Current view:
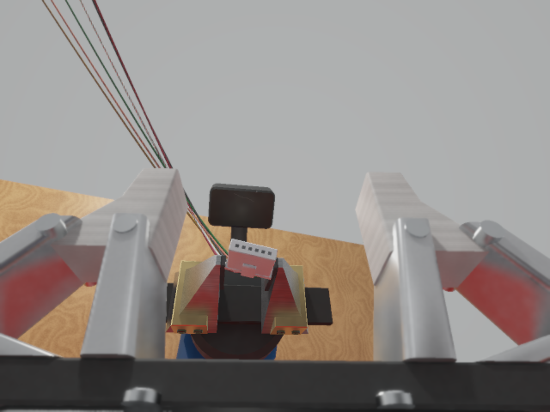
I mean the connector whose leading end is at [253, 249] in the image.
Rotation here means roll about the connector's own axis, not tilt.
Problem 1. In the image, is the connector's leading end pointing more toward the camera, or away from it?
toward
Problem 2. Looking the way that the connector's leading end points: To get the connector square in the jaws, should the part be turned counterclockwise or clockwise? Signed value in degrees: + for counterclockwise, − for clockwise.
-11
